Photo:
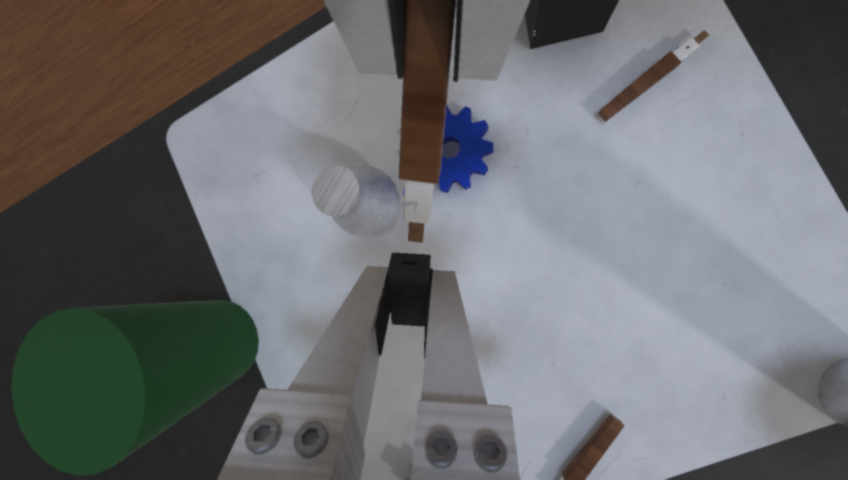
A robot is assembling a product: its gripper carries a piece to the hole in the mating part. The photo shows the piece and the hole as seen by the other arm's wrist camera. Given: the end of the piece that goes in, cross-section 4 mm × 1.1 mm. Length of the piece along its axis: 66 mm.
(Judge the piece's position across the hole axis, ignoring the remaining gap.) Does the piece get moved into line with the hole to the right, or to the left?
left

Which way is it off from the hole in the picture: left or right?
Right

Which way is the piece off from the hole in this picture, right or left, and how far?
Right, 1.7 mm

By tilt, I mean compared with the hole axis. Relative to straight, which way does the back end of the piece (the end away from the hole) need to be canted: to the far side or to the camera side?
Far side

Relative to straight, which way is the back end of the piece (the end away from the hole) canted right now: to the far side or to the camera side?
Camera side

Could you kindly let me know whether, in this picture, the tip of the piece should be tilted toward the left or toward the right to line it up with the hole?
The tip should be tilted toward the right.

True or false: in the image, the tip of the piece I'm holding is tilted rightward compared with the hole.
False

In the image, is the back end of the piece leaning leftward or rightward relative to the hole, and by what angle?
Rightward, 3.2°
